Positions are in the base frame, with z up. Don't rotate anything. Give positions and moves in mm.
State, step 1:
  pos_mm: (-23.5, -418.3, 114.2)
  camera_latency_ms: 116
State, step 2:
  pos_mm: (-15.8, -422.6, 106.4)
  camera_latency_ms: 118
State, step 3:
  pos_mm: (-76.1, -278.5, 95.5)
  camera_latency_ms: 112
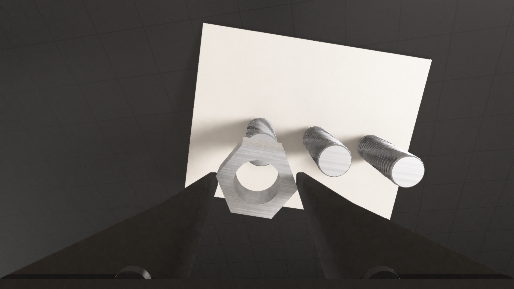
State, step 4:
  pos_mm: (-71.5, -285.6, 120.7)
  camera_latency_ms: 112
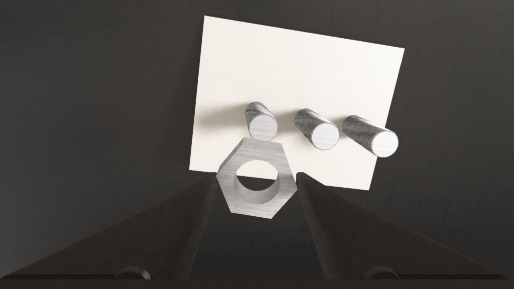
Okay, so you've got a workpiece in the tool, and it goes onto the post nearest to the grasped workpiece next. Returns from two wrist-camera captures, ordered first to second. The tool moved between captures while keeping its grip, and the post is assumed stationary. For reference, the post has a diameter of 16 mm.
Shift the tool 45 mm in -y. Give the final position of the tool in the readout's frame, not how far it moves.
(-71.5, -330.6, 120.7)
